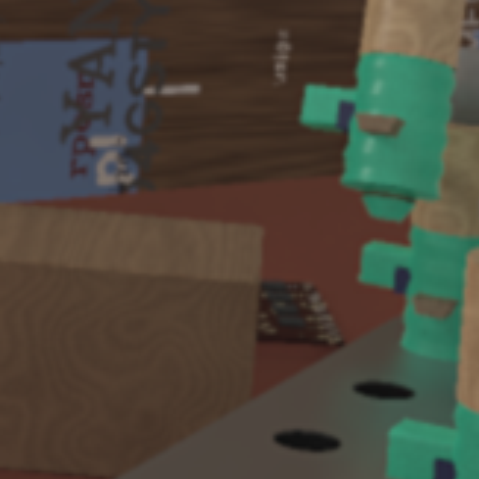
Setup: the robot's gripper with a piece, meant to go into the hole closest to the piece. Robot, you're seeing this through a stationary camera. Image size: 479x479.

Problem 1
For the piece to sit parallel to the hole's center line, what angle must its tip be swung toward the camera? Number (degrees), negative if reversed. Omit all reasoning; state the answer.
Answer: -17.4

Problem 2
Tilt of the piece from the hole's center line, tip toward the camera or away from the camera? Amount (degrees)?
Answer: toward, 17.4°

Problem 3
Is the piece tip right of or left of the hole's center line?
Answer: left

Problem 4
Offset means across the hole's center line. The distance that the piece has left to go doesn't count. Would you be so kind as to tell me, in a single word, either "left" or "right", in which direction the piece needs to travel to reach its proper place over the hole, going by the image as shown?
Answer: right

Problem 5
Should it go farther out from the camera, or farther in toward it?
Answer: Farther in toward the camera, 5 mm.

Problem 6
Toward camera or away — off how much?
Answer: 5 mm away from the camera.
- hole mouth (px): (383, 390)
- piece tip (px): (386, 218)
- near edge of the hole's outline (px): (383, 398)
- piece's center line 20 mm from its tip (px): (400, 115)
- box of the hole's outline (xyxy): [354, 381, 413, 399]
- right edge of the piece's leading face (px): (402, 220)
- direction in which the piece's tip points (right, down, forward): [-0.17, 0.93, -0.31]
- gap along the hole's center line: 32 mm
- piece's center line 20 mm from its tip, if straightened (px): (394, 114)
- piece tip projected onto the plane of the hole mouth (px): (373, 382)
